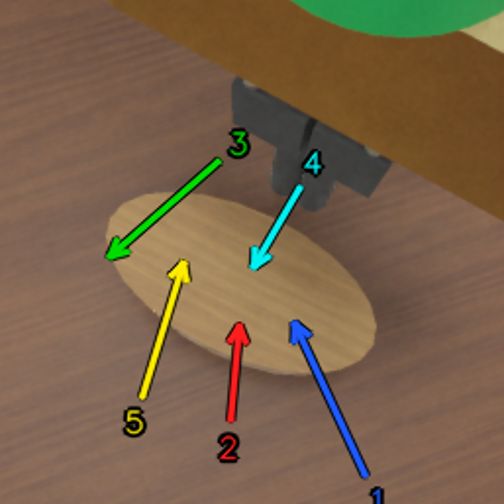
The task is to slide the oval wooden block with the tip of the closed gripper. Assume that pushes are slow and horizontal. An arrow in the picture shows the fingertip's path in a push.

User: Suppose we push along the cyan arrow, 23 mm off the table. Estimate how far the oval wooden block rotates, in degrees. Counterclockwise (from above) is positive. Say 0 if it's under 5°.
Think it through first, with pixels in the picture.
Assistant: The push goes from (299, 187) to (253, 266).
In the picture, it goes mostly down.
The center of mass is at (239, 288).
The push's line passes through the center of mass.
Pushing down, through the center of mass, slides it with almost no turn.
Answer: 0
